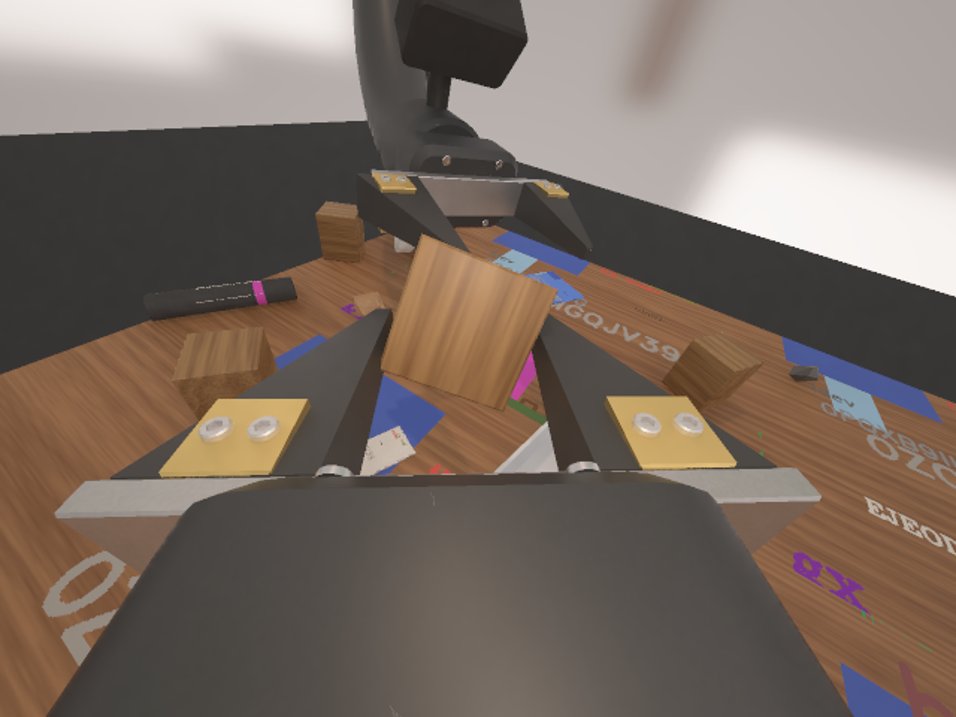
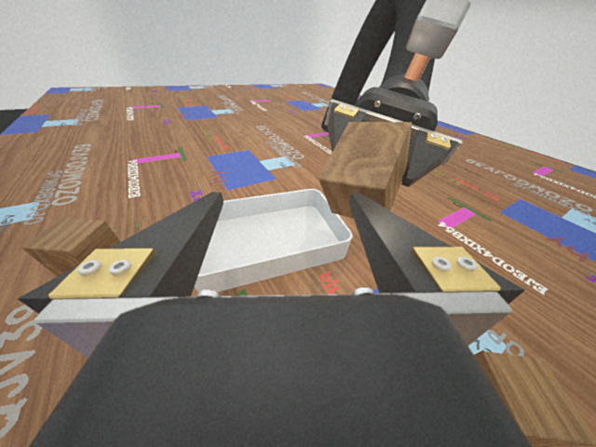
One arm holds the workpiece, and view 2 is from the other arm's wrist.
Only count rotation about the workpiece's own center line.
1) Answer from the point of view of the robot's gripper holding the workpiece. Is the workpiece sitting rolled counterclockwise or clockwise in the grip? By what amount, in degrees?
20° clockwise

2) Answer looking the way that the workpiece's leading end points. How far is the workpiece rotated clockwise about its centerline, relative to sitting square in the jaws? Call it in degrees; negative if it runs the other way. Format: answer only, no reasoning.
20

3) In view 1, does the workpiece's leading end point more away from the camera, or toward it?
Away

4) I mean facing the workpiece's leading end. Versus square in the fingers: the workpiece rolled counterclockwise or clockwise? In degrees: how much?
20° counterclockwise

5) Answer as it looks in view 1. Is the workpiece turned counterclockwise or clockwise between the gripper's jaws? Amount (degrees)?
20° clockwise
